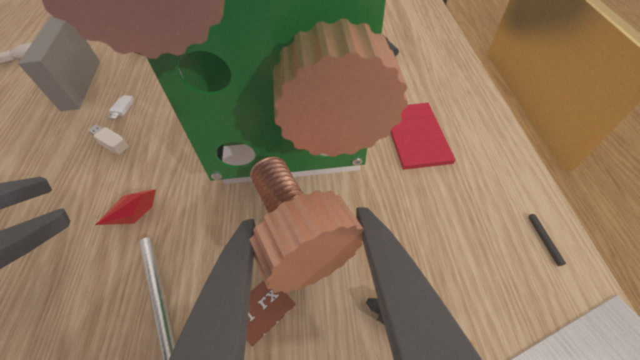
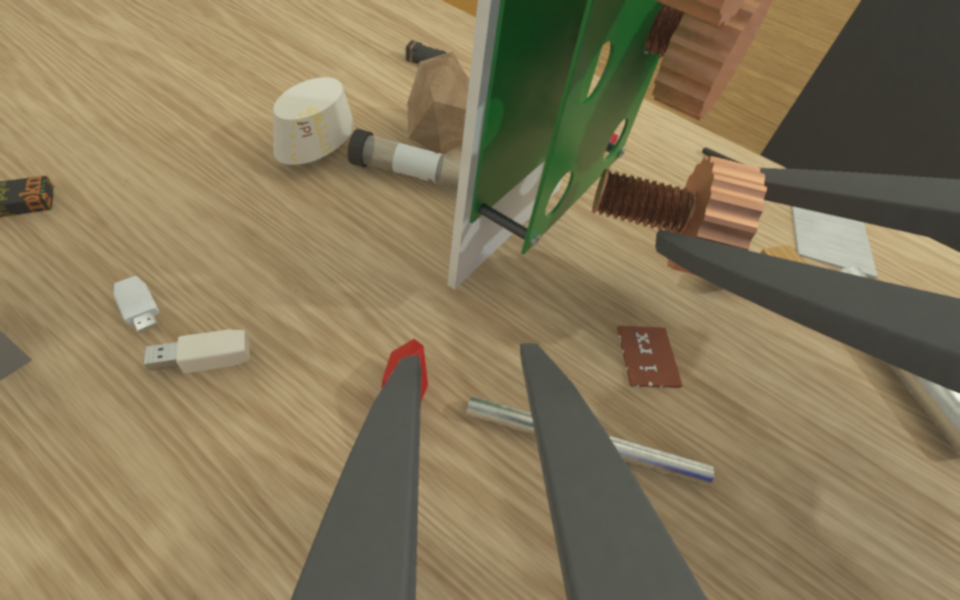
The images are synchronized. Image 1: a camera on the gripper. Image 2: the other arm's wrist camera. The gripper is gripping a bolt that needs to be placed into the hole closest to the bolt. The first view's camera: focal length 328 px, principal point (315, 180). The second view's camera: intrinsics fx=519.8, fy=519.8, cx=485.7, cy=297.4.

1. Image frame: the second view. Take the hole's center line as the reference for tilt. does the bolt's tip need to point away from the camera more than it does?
yes

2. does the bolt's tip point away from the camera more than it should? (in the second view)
no

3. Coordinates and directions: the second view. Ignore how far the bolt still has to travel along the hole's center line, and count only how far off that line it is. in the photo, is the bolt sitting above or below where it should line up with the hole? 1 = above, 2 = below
1

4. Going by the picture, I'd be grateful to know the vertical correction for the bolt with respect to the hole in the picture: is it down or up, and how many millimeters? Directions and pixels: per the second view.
Down, 8.6 mm

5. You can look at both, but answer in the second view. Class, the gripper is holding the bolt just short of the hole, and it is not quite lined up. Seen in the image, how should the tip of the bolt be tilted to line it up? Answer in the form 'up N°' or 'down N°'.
up 14.0°

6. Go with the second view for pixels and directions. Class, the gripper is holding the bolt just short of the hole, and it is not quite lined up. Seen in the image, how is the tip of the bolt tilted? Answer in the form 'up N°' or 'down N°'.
down 14.0°

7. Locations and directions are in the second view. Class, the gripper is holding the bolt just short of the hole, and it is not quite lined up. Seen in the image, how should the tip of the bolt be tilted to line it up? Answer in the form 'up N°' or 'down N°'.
up 14.0°

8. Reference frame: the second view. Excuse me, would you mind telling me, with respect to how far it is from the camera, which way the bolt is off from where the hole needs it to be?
Too far from the camera
